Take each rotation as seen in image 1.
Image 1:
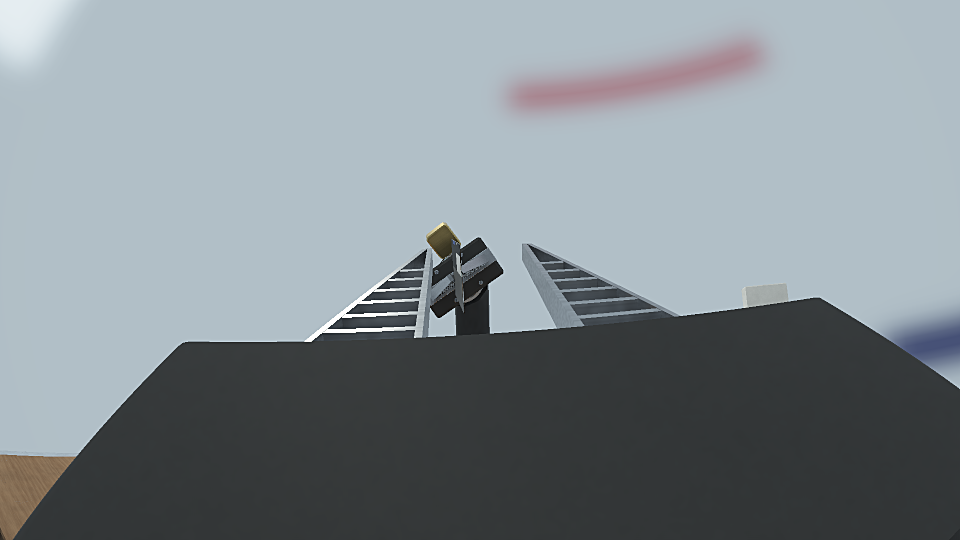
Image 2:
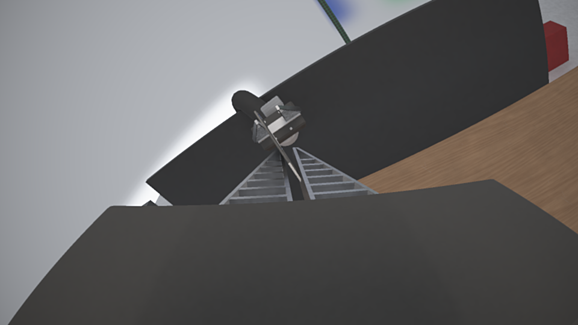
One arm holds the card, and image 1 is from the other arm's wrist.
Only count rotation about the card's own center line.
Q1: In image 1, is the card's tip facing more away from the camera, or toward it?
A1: Toward
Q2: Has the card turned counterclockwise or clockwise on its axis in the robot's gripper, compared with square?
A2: Clockwise
